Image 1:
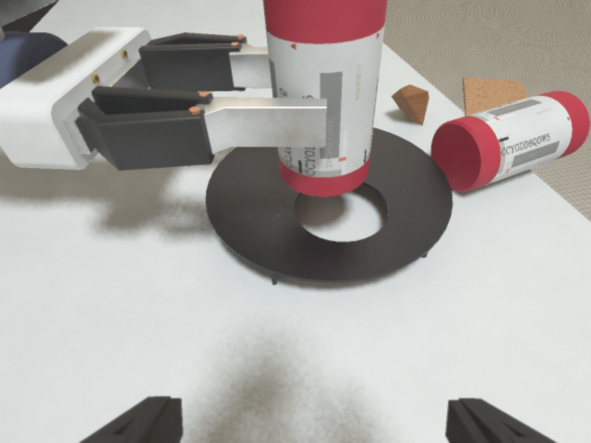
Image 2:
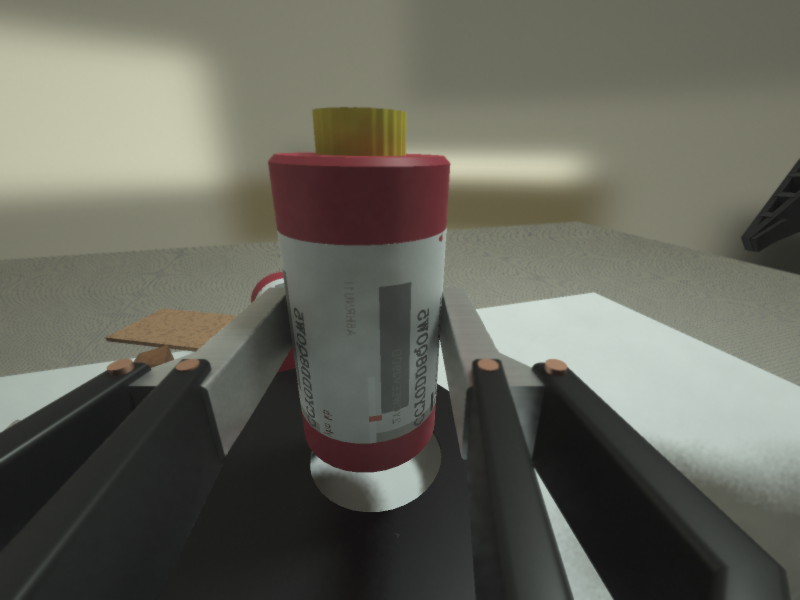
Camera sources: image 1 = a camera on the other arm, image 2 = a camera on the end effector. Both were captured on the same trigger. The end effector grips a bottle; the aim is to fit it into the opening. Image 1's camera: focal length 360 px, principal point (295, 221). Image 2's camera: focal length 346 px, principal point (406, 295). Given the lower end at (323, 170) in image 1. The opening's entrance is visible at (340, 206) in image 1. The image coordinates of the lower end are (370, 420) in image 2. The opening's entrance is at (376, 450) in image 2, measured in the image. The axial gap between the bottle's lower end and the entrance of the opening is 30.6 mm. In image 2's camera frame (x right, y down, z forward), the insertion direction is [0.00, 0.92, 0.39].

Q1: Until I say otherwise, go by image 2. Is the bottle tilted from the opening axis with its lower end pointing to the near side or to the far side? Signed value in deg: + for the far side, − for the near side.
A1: 1

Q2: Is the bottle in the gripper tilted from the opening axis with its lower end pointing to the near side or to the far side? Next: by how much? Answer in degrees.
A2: Far side, 1 degree

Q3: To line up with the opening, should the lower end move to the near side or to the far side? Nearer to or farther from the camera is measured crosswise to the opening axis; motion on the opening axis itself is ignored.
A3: Far side

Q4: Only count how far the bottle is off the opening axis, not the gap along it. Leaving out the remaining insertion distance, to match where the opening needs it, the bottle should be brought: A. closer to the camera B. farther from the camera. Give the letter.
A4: B

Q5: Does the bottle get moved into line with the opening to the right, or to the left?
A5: right

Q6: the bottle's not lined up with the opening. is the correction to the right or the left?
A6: to the right

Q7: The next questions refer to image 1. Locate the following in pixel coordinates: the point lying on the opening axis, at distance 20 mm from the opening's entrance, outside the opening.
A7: (342, 184)

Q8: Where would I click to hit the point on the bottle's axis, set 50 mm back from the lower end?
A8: (324, 96)

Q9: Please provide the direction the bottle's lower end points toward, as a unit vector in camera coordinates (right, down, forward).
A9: [0.05, 0.70, 0.71]

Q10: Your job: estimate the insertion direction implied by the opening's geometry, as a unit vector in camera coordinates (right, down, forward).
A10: [0.04, 0.71, 0.70]

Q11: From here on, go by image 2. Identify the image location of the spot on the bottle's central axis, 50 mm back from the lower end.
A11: (367, 320)

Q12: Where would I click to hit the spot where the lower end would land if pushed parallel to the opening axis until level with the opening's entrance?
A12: (373, 471)

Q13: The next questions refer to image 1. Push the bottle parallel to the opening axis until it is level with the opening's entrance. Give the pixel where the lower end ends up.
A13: (322, 205)

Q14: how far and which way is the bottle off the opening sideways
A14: 12.6 mm left
